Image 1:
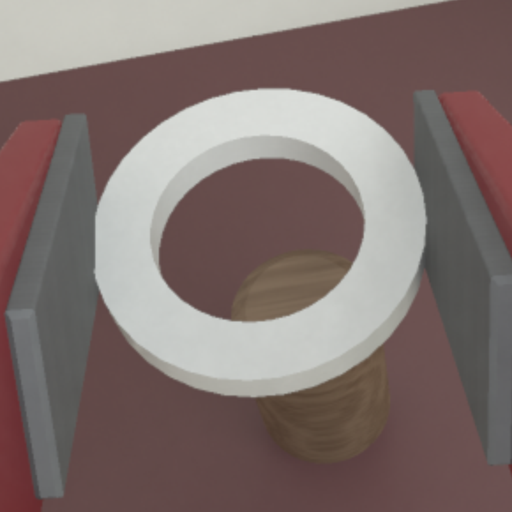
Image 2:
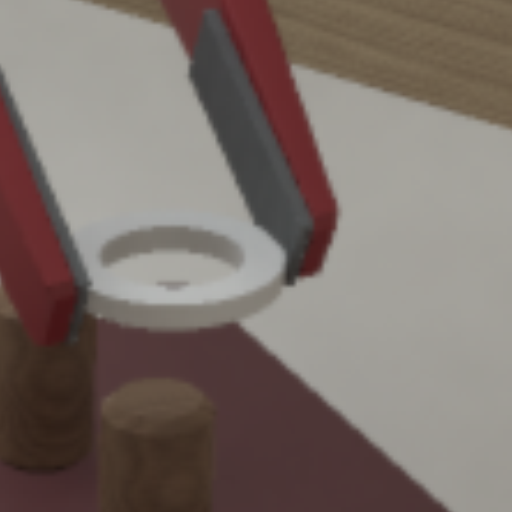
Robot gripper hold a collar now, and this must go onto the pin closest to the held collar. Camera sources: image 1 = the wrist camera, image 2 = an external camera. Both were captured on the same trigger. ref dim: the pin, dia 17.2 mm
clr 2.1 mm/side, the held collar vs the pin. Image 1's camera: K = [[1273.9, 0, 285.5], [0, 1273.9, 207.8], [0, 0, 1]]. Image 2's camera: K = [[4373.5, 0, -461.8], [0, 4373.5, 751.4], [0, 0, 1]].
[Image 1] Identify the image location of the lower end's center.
[262, 245]

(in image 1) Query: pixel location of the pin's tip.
[302, 306]

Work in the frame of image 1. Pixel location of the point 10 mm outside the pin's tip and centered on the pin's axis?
[292, 263]

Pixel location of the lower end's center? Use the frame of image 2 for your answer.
[171, 281]

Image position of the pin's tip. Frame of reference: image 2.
[158, 397]

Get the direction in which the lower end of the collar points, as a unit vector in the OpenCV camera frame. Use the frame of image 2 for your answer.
[0.05, 0.85, 0.52]

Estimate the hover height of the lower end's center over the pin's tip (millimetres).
18 mm

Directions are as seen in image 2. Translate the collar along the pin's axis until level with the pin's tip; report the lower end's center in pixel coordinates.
[167, 389]

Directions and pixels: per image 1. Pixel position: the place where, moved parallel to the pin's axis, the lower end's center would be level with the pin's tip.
[283, 323]

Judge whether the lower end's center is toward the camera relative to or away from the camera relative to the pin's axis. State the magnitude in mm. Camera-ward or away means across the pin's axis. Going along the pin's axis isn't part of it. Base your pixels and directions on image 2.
Away, 3 mm

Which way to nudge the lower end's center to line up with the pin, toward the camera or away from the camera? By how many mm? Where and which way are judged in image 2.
Toward, 3 mm

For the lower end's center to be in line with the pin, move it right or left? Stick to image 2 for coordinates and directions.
Left

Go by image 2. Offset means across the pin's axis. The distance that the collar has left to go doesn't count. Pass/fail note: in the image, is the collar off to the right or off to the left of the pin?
Off to the right
